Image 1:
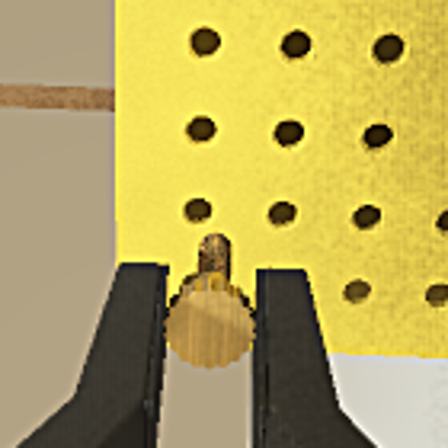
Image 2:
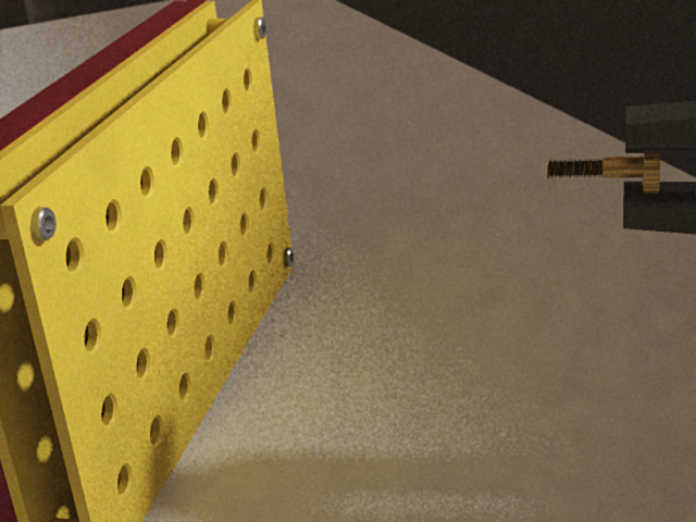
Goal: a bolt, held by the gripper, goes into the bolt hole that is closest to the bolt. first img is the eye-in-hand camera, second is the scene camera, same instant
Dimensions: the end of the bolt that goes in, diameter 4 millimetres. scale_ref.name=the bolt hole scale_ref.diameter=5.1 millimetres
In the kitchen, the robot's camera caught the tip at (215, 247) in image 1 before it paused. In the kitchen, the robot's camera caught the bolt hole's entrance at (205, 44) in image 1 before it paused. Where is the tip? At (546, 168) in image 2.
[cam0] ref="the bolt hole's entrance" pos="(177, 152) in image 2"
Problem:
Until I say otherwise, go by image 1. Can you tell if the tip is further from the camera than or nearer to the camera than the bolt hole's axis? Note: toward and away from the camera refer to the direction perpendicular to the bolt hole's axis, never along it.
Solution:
nearer

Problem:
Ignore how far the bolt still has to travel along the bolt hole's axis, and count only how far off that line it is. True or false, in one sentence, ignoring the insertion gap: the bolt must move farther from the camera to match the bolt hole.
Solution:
True, it must move farther from the camera.

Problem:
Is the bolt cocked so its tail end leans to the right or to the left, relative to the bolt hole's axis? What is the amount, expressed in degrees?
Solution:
left, 1°

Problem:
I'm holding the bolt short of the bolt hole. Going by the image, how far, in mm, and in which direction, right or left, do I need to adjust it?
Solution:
3.2 mm, left

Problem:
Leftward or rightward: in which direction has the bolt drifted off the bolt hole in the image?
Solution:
Rightward
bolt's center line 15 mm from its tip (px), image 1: (211, 307)
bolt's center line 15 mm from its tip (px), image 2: (630, 167)
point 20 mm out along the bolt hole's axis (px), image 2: (273, 152)
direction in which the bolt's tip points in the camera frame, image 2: [-0.98, 0.00, 0.22]
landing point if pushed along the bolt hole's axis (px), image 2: (180, 166)
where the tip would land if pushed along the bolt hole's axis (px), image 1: (224, 41)

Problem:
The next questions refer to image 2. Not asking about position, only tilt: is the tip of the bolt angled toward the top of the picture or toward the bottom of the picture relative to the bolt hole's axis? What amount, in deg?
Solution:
down, 2°

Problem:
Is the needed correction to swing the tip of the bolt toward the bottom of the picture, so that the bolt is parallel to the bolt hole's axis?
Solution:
no
